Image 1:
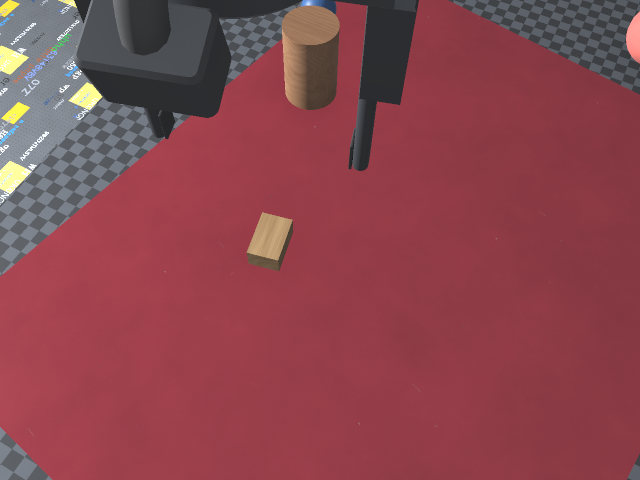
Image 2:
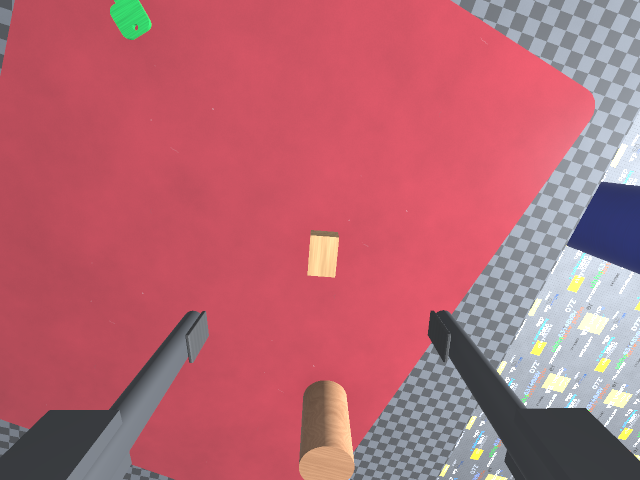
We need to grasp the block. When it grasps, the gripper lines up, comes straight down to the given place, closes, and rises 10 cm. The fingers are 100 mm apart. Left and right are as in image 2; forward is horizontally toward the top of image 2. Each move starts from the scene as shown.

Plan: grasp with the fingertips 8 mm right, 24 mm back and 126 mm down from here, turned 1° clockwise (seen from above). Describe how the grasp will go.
It's held firmly, and lifts cleanly.

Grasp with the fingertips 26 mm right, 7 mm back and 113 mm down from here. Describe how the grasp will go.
The fingers miss it, and close on air.

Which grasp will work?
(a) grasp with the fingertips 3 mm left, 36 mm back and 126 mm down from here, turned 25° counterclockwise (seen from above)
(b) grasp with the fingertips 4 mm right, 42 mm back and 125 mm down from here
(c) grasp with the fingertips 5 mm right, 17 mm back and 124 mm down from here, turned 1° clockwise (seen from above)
(c)

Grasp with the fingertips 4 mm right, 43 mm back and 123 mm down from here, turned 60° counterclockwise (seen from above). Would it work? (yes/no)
no

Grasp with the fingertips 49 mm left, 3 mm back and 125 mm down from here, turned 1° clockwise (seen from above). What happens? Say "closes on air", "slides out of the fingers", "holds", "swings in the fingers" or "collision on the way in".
collision on the way in

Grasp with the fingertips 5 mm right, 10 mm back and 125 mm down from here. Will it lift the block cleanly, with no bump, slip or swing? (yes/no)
yes

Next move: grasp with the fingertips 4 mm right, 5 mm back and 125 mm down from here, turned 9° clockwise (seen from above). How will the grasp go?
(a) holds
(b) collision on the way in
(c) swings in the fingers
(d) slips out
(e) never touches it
a

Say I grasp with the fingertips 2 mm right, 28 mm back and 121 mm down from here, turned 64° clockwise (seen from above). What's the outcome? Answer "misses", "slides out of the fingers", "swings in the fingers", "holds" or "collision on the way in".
slides out of the fingers

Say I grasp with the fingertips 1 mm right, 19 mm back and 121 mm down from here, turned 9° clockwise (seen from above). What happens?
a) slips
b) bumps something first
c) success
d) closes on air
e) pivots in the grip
c
